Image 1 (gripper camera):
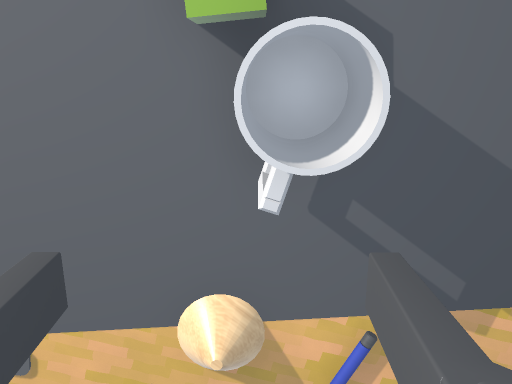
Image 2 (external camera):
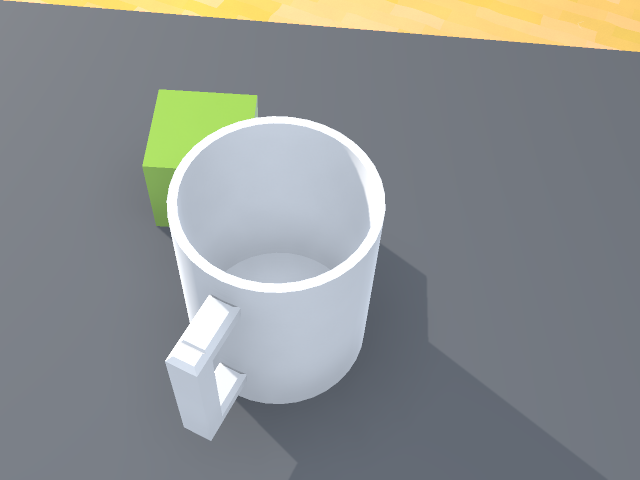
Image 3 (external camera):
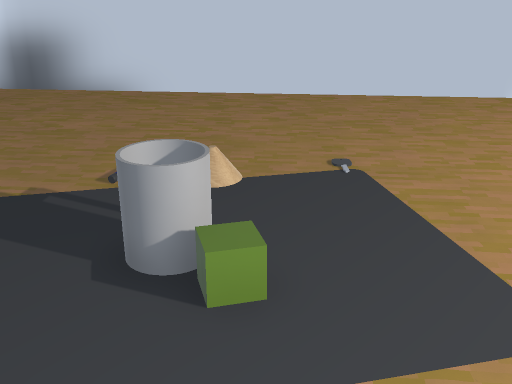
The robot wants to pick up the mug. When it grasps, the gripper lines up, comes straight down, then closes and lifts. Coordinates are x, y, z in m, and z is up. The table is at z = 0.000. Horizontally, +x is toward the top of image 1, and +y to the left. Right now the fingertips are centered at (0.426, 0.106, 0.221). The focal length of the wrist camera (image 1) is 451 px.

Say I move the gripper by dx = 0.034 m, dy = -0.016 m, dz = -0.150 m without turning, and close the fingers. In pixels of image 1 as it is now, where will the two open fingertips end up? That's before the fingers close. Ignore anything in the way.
(203, 91) and (335, 91)

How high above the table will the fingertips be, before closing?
0.071 m

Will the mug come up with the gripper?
Yes.
